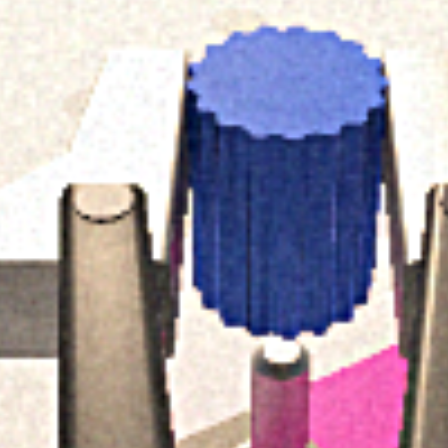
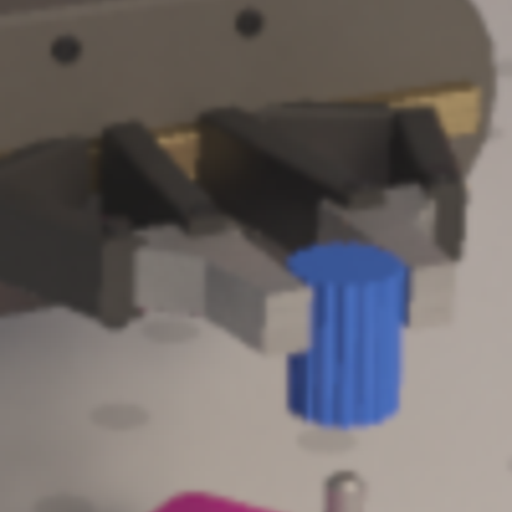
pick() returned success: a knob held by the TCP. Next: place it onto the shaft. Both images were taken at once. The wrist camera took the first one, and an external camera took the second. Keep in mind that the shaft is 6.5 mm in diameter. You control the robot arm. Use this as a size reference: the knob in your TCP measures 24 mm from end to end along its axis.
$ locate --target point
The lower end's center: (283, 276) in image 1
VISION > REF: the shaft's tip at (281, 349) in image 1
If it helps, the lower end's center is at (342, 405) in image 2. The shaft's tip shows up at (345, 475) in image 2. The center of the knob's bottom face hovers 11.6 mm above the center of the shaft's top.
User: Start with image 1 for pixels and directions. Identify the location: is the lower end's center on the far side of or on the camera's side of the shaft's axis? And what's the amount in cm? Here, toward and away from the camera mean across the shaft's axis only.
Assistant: Camera's side, 0.17 cm

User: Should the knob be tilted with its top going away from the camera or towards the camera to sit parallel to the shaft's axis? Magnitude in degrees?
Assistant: Away, 2 degrees
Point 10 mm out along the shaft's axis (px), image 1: (283, 278)
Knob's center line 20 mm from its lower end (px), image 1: (287, 114)
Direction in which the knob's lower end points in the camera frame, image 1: [-0.02, 0.80, 0.60]
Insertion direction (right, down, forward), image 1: [-0.02, 0.82, 0.57]
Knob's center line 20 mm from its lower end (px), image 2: (344, 288)
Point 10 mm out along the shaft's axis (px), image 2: (347, 419)
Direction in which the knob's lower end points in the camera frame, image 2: [0.01, 0.89, 0.45]
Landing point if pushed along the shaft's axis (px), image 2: (340, 471)
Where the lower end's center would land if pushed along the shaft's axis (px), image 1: (281, 360)
